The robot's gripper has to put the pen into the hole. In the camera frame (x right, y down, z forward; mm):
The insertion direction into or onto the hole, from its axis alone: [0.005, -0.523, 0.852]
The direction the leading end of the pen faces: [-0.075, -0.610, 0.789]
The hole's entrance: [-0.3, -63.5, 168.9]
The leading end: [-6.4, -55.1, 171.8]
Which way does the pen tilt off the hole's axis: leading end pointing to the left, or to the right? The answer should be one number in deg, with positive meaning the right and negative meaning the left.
-5
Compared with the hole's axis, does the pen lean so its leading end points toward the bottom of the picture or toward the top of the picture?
up
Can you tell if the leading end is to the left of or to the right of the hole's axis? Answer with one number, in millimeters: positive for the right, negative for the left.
-6.0
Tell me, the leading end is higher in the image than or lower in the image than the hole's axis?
lower
